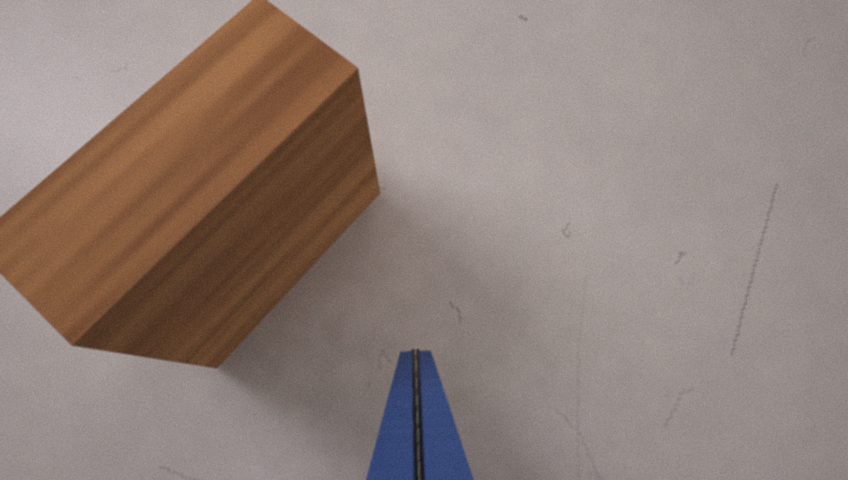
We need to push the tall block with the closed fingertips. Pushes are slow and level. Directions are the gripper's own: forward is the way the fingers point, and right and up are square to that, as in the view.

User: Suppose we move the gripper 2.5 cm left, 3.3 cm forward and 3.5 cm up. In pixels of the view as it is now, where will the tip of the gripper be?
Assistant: (318, 192)

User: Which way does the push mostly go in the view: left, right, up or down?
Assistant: up

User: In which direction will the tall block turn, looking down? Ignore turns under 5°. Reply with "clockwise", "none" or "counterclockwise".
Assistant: counterclockwise

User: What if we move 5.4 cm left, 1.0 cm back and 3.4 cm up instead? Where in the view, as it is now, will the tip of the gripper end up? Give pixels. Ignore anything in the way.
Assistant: (142, 279)
